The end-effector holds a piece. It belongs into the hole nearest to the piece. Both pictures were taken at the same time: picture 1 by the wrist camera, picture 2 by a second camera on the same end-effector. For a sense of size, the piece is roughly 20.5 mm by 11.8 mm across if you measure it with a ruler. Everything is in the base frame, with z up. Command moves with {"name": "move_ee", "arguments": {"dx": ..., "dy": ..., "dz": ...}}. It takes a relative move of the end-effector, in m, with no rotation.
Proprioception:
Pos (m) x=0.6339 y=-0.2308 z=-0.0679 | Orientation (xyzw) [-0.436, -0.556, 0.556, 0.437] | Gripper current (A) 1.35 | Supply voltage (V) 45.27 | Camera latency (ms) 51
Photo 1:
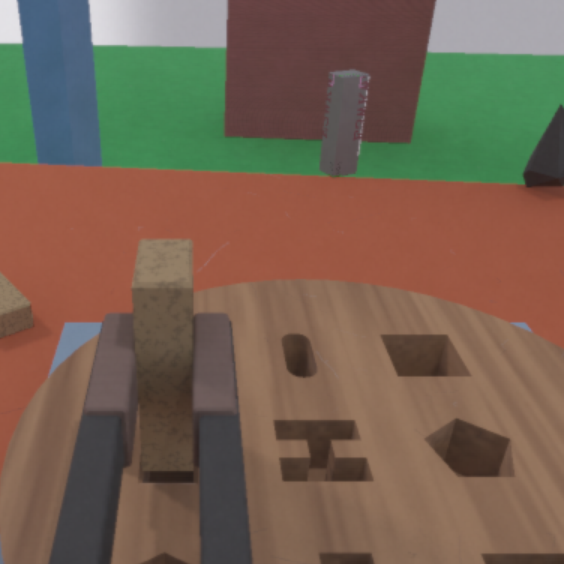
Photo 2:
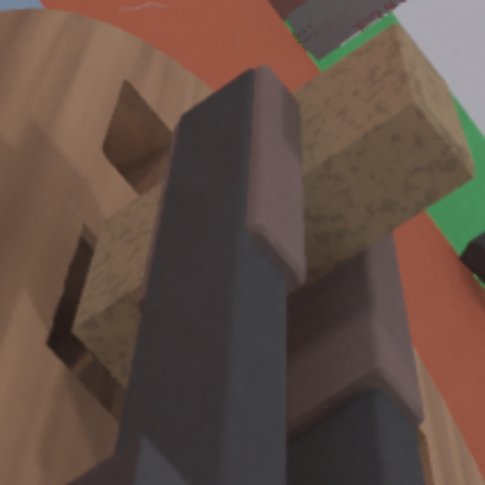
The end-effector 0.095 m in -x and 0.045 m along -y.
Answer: {"name": "move_ee", "arguments": {"dx": -0.0950, "dy": -0.0450, "dz": 0.0000}}
